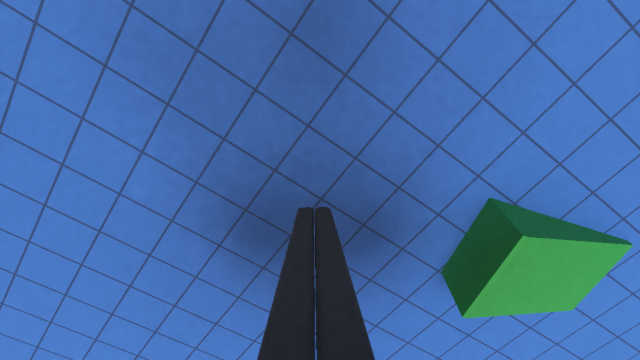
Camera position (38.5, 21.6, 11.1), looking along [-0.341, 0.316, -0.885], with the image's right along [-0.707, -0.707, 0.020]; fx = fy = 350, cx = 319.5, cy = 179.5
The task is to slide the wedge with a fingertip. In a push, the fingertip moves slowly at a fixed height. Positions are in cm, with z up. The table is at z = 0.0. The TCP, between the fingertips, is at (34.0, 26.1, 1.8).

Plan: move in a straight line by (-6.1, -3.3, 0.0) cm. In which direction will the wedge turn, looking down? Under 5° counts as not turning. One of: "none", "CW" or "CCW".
none
